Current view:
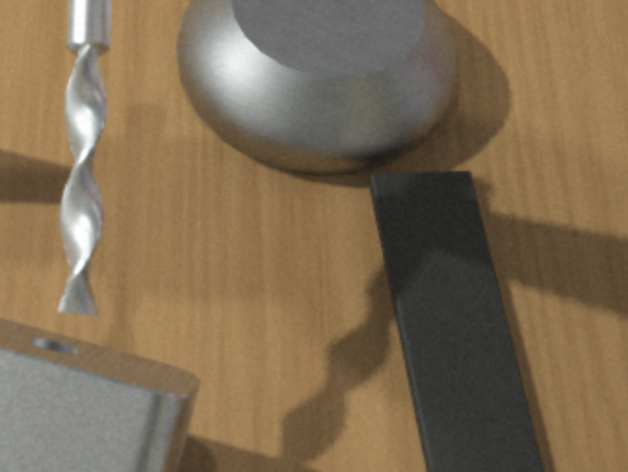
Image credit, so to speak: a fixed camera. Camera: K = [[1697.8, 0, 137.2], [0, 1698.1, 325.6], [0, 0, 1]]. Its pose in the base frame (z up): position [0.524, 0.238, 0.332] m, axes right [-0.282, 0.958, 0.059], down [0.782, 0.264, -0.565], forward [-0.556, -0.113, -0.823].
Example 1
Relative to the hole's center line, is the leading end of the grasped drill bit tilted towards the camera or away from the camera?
Towards
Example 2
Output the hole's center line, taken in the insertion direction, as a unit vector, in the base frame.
[0.72, 0.00, -0.70]
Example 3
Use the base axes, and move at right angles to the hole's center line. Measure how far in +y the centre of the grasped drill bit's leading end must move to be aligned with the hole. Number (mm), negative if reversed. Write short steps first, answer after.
Move right ≈ -3.1 mm, along [-0.11, 0.99, -0.11]
Move away from the camera ≈ -0.3 mm, along [-0.69, -0.16, -0.71]
y: -3.1 × 0.99 + -0.3 × -0.16 = -3.0 mm
=> -3.0
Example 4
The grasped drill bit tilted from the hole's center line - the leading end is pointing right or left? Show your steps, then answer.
Leading end at x=78, y=313
50 mm back along its center line: x=87, y=76
If it were straight, that would be at x=137, y=74
The difference has a component of 49.3 px left
At about 4.9 px/mm, that's 49.3 / 4.9 = 10.1 mm
Its rear end leans asin(10.1 / 50) = 12° that way, so its leading end points right
=> Right
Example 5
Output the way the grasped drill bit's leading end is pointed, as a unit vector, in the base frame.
[0.86, 0.25, -0.45]
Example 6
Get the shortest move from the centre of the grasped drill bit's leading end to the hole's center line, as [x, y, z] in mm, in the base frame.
[0.6, -3.0, 0.6]
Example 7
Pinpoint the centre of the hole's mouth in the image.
x=54, y=346
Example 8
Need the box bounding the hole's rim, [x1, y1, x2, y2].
[31, 339, 77, 353]
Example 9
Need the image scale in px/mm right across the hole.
4.9
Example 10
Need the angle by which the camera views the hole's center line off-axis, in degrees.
79
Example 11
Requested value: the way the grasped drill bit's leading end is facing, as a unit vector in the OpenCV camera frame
[-0.03, 0.99, -0.13]
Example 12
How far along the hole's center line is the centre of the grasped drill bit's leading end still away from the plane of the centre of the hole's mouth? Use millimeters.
7.8 mm
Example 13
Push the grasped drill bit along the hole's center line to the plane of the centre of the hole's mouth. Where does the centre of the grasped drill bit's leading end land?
x=69, y=349
